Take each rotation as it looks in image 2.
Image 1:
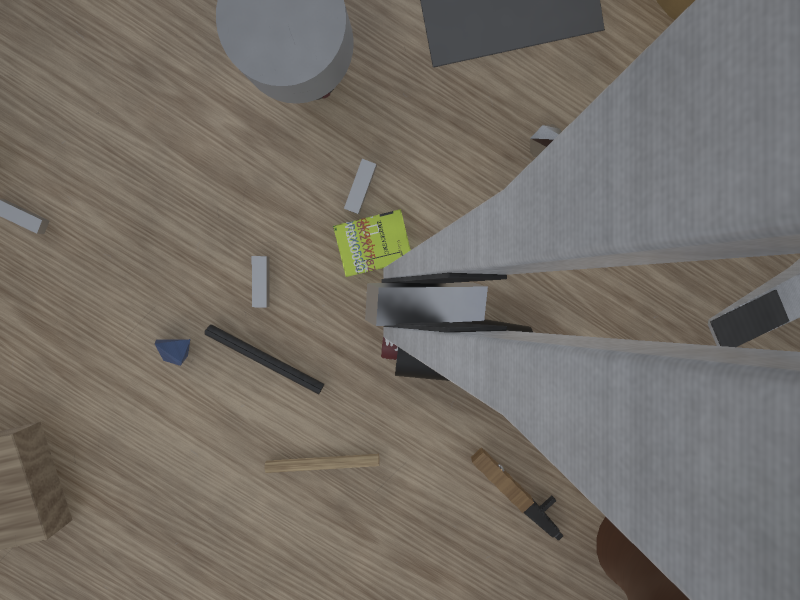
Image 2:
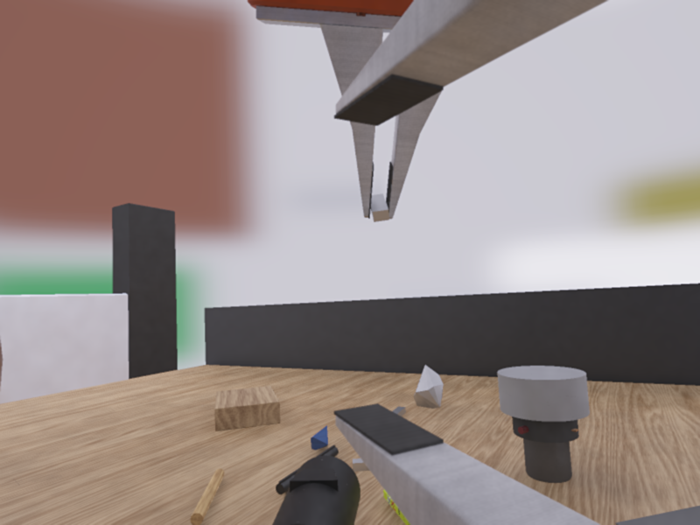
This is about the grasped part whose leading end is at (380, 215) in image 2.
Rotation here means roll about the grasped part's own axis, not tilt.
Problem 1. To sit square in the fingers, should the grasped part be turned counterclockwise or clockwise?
clockwise
